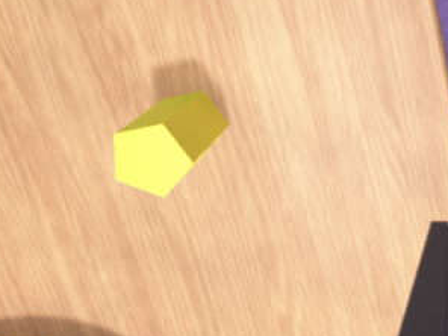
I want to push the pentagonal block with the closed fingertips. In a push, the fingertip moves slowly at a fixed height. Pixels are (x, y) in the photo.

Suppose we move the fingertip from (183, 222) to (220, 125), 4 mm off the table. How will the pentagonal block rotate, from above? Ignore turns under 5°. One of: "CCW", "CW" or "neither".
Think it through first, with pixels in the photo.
In the photo, it goes mostly up.
The center of mass is at (173, 139). Projected to the push's height, it's at (189, 124).
The push's line passes right of the center of mass.
Pushing up, right of the center of mass, turns it counterclockwise.
Answer: CCW
